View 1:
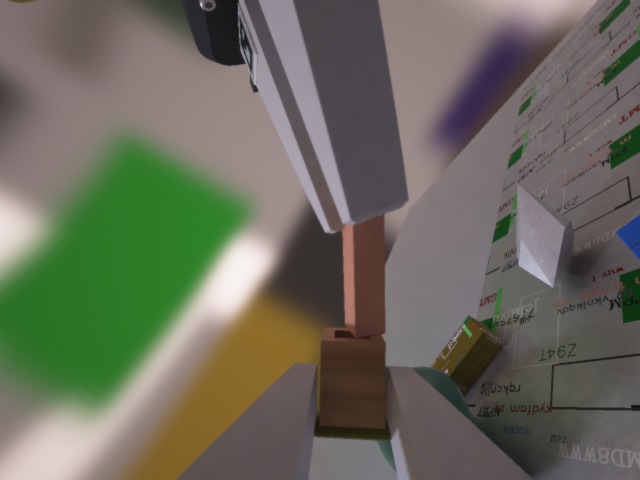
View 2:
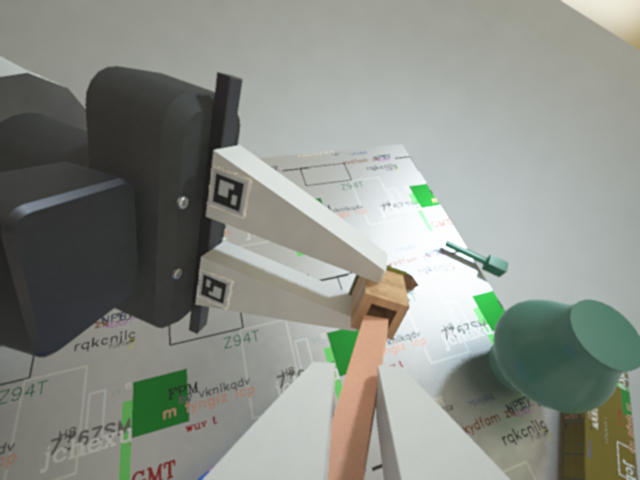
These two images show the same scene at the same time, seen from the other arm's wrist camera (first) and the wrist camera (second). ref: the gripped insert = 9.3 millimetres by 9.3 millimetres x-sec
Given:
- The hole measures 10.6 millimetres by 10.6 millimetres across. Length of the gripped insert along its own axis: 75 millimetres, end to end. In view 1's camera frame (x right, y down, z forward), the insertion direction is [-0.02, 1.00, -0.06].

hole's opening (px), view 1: (352, 334)
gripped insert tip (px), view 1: (364, 330)
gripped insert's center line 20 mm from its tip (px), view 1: (363, 266)
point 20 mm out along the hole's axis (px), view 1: (352, 268)
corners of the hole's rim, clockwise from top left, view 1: (335, 329), (368, 330), (371, 339), (334, 337)
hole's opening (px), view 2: (379, 317)
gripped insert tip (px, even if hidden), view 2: (375, 326)
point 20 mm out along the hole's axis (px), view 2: (382, 356)
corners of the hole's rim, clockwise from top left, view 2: (371, 303), (397, 311), (387, 331), (361, 323)
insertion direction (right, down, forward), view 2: [0.10, -0.45, 0.89]
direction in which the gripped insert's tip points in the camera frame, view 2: [0.28, -0.34, 0.90]
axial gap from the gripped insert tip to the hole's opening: 1.3 mm
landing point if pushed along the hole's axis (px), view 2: (375, 324)
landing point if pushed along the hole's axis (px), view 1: (364, 334)
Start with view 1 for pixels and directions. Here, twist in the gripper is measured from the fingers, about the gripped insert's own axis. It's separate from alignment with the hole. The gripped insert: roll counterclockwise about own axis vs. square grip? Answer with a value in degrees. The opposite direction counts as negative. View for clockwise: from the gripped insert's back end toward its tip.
0
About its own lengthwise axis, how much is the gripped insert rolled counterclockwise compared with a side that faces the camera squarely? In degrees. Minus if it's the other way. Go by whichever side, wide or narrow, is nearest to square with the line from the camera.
+21
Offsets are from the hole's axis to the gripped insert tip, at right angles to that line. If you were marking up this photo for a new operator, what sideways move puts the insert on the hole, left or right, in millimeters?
Left, 3.8 mm
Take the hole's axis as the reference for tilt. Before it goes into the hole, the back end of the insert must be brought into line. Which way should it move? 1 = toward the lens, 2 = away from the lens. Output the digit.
2
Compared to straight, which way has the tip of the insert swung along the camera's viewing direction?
Away from the camera
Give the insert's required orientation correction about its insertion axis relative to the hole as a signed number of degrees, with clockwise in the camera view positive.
18°
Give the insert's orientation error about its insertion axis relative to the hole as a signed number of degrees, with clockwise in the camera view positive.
-18°
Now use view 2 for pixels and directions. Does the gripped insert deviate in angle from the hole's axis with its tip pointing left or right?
right
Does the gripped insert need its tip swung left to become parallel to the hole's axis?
yes
